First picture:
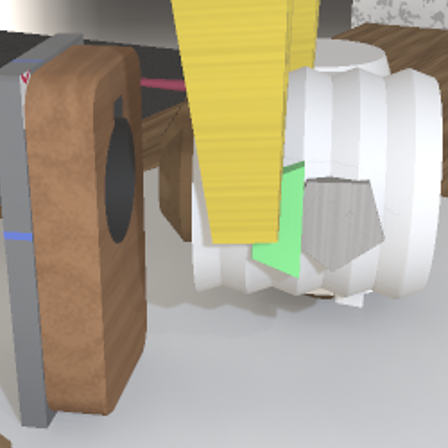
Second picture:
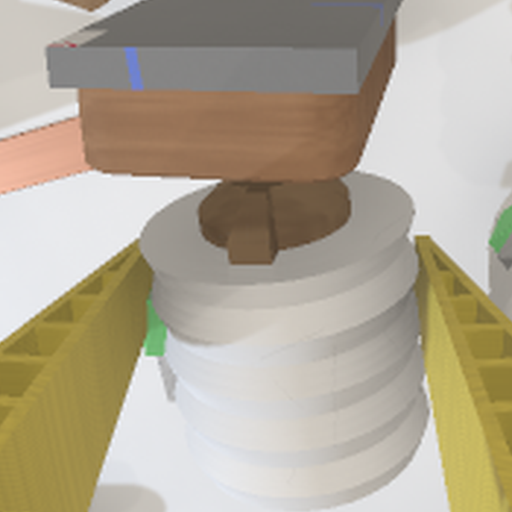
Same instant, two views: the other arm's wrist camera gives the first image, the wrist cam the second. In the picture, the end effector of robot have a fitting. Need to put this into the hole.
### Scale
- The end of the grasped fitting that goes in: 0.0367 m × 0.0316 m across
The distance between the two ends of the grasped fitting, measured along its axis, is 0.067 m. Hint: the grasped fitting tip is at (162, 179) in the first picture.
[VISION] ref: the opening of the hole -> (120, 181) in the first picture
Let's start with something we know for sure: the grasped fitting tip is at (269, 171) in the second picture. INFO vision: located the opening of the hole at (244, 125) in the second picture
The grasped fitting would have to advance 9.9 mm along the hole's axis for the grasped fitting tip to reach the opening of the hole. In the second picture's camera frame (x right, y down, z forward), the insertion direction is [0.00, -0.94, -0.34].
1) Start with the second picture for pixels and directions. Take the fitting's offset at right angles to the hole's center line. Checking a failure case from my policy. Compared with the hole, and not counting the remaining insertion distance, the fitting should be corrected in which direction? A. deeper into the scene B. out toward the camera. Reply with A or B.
A
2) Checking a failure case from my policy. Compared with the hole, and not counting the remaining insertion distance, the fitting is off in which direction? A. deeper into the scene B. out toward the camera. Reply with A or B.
B
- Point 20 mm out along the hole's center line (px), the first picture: (197, 185)
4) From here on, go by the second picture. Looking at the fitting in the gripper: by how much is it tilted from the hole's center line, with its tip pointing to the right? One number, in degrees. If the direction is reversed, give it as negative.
-5
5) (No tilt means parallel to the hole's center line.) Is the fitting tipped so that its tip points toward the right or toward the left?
Its tip points toward the left.
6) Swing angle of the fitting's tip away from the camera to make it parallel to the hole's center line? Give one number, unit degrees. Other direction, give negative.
-1
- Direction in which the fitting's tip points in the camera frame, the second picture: [-0.09, -0.94, -0.33]
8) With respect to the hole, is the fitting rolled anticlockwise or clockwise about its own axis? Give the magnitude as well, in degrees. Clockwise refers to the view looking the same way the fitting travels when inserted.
0 degrees
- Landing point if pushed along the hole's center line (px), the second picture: (266, 125)
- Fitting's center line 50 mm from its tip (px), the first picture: (357, 184)
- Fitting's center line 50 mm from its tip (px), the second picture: (300, 376)
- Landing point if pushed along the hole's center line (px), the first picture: (125, 177)
